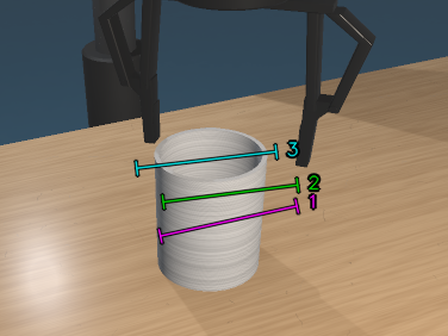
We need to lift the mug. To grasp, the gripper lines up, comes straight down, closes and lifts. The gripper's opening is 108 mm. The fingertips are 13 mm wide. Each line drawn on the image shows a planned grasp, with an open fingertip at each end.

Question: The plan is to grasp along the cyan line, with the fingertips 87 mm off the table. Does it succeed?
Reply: Yes.
